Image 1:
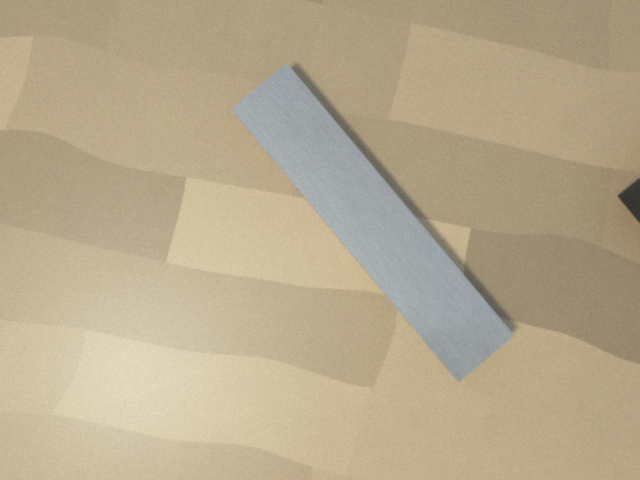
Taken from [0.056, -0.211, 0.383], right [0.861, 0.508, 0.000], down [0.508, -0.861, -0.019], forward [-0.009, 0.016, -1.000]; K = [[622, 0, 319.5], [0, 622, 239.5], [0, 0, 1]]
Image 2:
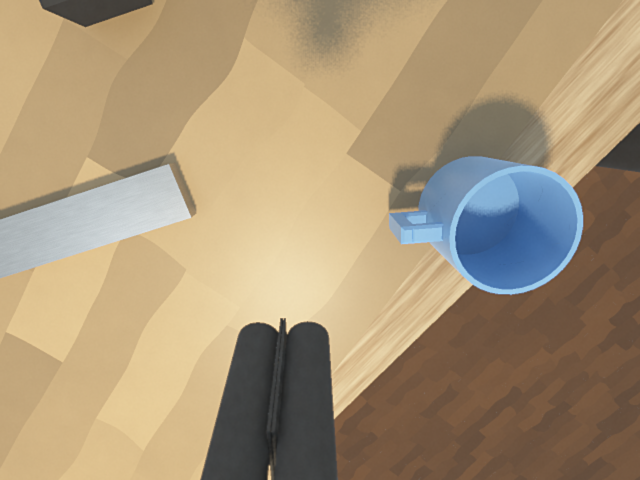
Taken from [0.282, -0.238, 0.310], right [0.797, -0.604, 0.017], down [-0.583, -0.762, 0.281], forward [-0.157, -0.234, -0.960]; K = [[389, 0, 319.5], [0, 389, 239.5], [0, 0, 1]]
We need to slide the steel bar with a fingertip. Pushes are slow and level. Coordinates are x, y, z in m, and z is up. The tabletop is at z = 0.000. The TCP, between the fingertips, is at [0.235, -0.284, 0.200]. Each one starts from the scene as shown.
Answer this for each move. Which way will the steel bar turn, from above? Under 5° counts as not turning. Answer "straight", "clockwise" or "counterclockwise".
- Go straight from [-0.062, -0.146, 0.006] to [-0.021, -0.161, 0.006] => straight
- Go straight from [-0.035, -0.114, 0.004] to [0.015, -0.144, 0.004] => straight
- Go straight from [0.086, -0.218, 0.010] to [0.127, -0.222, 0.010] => straight
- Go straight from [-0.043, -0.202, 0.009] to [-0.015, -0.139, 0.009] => clockwise
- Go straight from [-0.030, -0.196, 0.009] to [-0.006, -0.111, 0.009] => clockwise
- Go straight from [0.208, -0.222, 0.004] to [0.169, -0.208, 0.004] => straight
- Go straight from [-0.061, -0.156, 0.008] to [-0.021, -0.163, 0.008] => straight
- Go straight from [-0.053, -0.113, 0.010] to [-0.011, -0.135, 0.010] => straight
